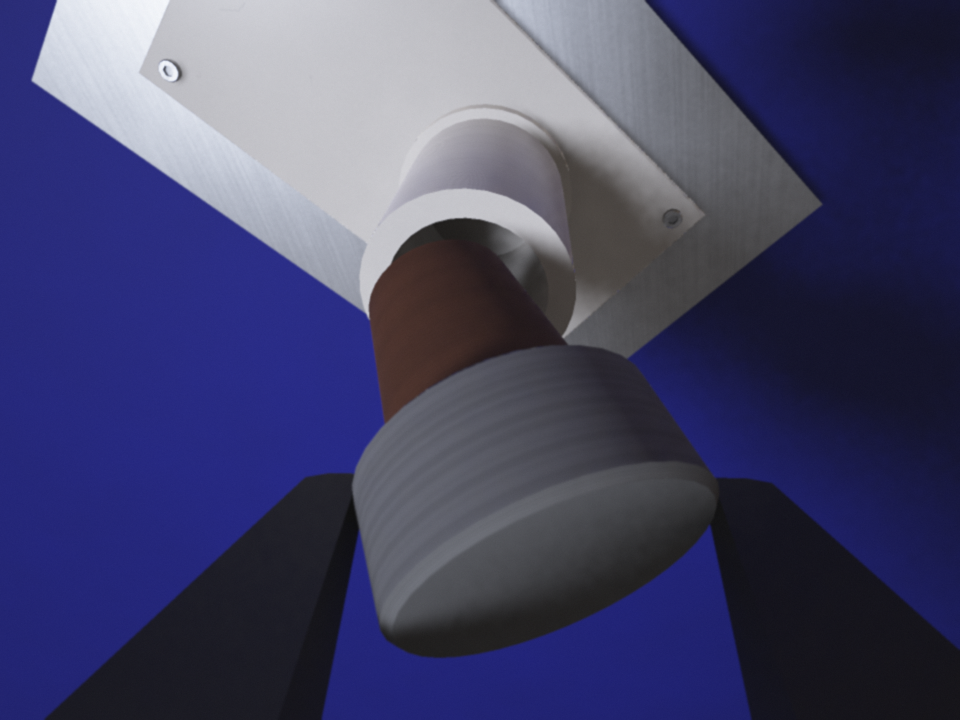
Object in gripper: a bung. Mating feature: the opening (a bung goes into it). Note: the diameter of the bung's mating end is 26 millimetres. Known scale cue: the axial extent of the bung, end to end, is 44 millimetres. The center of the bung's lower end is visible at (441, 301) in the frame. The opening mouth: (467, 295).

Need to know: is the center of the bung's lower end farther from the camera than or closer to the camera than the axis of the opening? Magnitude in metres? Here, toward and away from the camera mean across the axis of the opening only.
Closer, 0.002 m

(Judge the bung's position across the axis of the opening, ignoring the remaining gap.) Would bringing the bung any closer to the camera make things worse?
Yes

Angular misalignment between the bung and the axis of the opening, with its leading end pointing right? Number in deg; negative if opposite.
-25

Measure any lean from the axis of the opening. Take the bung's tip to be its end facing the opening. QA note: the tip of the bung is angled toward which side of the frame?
Left

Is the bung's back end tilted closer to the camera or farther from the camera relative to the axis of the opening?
Farther

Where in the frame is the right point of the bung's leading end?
(507, 298)

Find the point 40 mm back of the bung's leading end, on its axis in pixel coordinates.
(545, 541)

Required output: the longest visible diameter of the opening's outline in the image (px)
163 px

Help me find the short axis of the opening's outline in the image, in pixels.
142 px

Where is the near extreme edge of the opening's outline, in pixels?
(484, 220)

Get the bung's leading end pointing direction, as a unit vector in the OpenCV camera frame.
[-0.33, -0.70, 0.64]

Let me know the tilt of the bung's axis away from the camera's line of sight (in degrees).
43°

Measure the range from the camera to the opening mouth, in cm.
9.3 cm

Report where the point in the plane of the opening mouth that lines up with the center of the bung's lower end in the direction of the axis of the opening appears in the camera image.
(447, 278)

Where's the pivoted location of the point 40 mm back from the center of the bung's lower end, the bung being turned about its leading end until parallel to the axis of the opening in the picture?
(386, 514)
